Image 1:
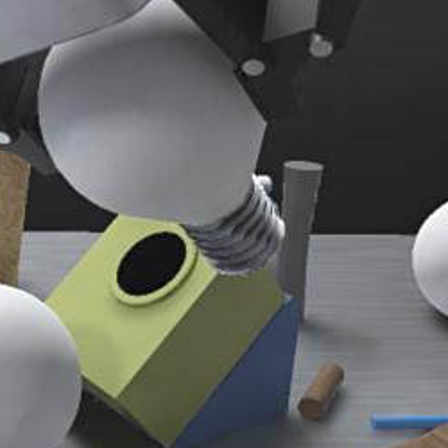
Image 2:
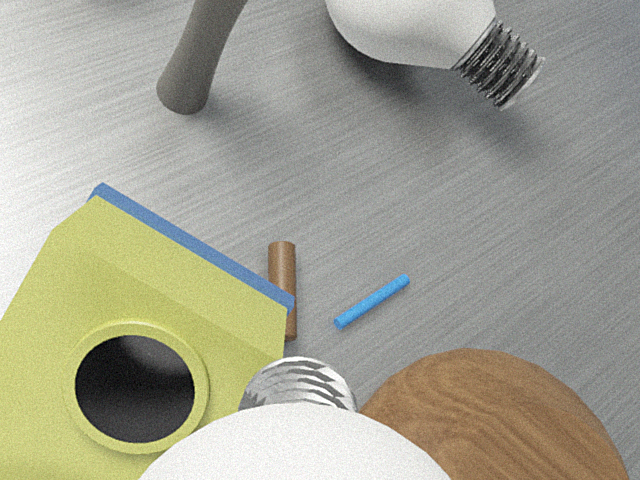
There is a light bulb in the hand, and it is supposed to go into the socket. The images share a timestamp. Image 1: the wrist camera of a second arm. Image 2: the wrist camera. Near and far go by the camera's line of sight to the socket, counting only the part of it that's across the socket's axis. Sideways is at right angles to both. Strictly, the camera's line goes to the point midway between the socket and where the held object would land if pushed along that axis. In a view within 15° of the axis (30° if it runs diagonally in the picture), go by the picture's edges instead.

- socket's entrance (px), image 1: (150, 263)
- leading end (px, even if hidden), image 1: (246, 244)
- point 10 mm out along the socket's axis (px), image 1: (135, 244)
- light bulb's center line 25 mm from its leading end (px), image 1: (210, 191)
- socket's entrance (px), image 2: (134, 390)
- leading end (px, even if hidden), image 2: (298, 406)
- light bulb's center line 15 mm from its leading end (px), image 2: (297, 443)
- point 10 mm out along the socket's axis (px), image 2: (124, 412)
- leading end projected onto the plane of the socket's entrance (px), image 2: (298, 399)
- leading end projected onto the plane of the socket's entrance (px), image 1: (251, 251)
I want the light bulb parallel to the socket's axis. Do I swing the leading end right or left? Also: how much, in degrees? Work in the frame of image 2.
1° right
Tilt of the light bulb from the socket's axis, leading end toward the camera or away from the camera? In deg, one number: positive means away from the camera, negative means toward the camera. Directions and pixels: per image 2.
0
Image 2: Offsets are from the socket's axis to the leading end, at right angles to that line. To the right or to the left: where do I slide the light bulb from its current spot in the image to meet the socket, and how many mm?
To the left, 36 mm
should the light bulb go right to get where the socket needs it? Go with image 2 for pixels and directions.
no
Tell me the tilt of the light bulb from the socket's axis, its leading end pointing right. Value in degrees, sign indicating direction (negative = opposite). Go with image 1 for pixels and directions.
0
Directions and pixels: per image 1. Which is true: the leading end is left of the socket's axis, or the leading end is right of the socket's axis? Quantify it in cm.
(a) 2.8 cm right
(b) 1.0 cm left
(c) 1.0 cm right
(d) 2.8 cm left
a
